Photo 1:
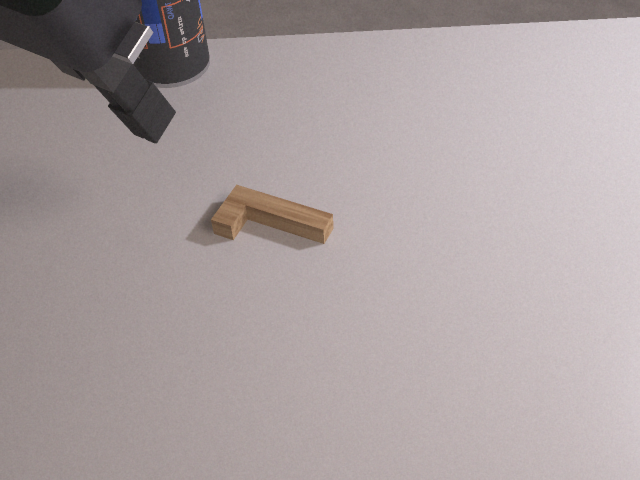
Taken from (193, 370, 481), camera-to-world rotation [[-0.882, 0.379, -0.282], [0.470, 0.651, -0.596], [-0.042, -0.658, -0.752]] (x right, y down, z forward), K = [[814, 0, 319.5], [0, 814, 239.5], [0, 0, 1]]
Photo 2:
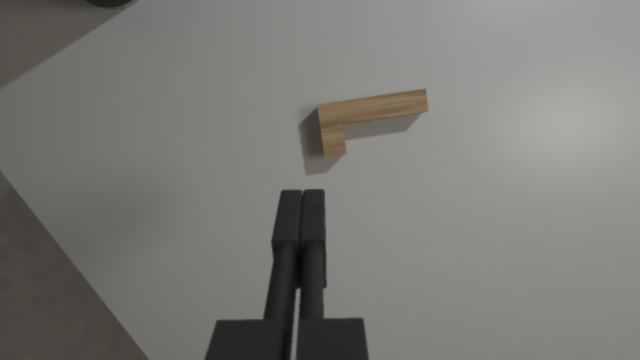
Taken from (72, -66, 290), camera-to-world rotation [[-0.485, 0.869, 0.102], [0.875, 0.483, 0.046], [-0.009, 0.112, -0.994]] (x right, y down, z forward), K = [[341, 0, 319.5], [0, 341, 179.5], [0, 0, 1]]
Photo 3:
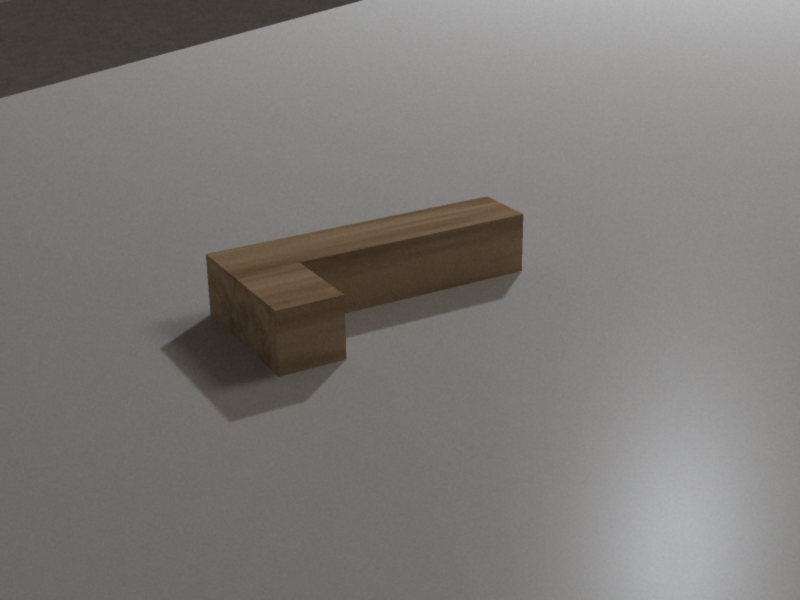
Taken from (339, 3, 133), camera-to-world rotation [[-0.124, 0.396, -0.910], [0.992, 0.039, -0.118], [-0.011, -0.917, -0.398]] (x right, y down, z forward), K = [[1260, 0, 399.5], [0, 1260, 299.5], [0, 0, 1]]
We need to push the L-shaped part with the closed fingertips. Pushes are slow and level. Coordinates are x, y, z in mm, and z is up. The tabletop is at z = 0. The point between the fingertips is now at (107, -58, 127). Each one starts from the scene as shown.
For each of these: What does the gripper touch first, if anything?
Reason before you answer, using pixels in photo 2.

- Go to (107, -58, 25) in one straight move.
Path of the gripper's tip: (303, 212) to (311, 185)
Height above the table: 127 mm to 25 mm
Nothing is in the way.
Answer: Nothing

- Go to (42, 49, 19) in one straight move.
Path of the gripper's tip: (303, 212) to (467, 178)
Height above the table: 127 mm to 19 mm
Nothing is in the way.
Answer: Nothing

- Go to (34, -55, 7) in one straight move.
Path of the gripper's tip: (303, 212) to (358, 106)
Height above the table: 127 mm to 7 mm
After 124 mm, a finger hits the L-shaped part at (343, 130).
Answer: The L-shaped part
